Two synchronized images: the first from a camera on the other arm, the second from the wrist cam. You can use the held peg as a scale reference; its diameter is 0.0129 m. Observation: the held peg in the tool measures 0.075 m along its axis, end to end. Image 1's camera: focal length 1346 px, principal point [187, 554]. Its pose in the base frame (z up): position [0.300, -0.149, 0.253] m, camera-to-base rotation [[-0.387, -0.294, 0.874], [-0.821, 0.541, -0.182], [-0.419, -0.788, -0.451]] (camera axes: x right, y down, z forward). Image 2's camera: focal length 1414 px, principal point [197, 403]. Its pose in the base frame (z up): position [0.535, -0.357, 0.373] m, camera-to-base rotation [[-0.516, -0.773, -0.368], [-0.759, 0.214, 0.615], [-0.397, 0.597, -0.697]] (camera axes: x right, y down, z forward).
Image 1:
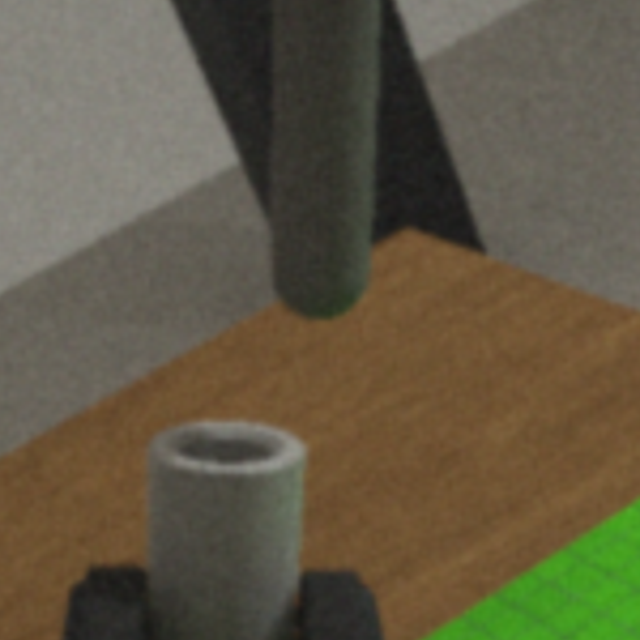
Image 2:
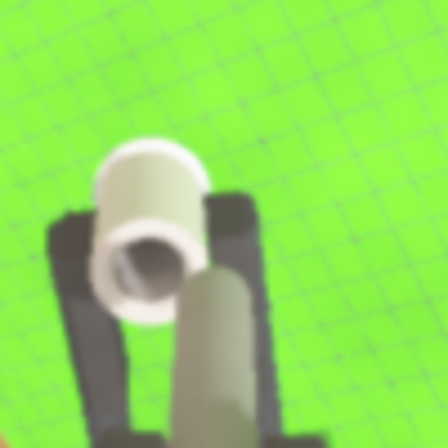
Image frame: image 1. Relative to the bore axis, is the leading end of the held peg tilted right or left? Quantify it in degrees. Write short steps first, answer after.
Leading end at [319, 318]
30 mm back along its center line: [324, 79]
If it were straight, that would be at [332, 79]
The difference has a component of 8.4 px left
At about 8.11 px/mm, that's 8.4 / 8.11 = 1.0 mm
Its back end leans asin(1.0 / 30) = 2° that way, so its leading end points right
So: 2 degrees right

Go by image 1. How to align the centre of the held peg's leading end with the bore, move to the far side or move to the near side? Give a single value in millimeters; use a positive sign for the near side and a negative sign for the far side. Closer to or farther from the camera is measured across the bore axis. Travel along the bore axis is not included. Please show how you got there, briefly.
Image 1: leading end at [319, 318], bore at [226, 444]
Image 2: leading end at [213, 287], bore at [148, 274]
Let g be the gap along the axis, d the offset away from image 1's camera, and s the offset to the right in image 1
s ≈ 11.7 mm
In image 1 it looks 17.0 mm out along the axis: 0.95 g + 0.32 d - 0.01 s = 17.0
In image 2 it looks 2.0 mm out along the axis: 0.42 g - 0.9 d - 0.1 s = 2.0
Solving: g = 16.6 mm, d = 4.2 mm
So: 4.2

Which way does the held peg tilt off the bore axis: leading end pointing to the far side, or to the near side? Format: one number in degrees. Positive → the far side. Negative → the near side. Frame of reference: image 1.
1
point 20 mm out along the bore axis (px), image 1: [230, 297]
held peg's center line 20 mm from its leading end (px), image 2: [212, 343]
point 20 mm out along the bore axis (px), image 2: [147, 323]
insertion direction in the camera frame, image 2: [-0.02, -0.50, 0.87]
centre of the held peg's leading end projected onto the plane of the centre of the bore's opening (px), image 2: [210, 248]
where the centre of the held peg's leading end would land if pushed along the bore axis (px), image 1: [313, 438]

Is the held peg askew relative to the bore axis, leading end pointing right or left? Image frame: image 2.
right

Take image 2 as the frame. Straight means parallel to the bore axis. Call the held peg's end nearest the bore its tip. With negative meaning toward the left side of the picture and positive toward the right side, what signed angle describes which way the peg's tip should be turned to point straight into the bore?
-2°

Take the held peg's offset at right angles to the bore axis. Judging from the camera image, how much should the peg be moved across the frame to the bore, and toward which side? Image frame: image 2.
11.4 mm toward the left

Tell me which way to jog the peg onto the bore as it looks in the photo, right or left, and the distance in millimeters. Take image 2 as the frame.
Left, 11.4 millimeters
